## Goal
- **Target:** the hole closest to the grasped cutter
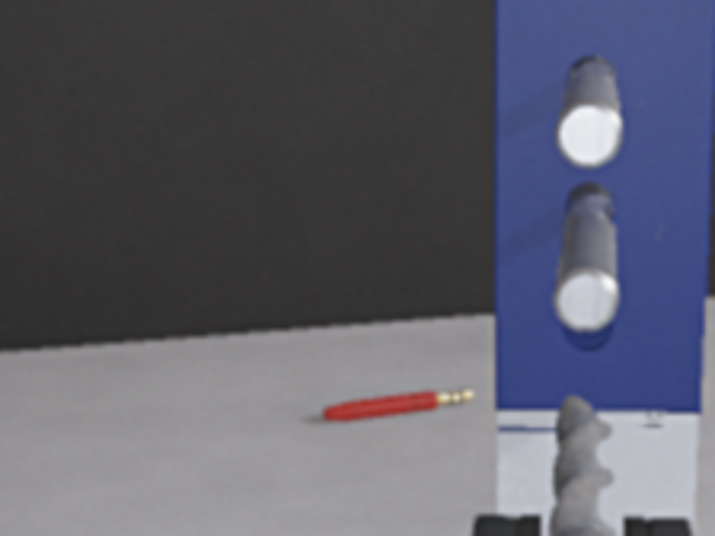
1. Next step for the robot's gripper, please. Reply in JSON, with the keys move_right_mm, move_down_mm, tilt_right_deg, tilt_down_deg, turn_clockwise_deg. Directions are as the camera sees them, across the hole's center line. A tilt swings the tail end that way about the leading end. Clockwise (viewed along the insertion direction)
{"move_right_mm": 0.0, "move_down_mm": -0.2, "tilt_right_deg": 0, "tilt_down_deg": 0, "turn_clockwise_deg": 0}
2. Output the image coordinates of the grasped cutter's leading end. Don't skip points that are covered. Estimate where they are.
(584, 418)
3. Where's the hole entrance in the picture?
(587, 327)
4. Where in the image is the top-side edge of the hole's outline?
(587, 303)
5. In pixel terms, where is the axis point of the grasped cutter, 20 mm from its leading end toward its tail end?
(583, 469)
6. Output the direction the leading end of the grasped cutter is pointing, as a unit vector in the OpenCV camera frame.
[-0.01, -0.30, 0.95]
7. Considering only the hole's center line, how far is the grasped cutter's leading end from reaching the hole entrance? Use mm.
Can't tell exactly when looking along the axis: roughly 30 to 56 mm. A look from the side would settle it.
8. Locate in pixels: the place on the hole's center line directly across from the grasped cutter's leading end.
(584, 417)
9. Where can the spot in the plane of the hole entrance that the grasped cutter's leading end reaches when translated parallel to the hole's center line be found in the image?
(587, 328)
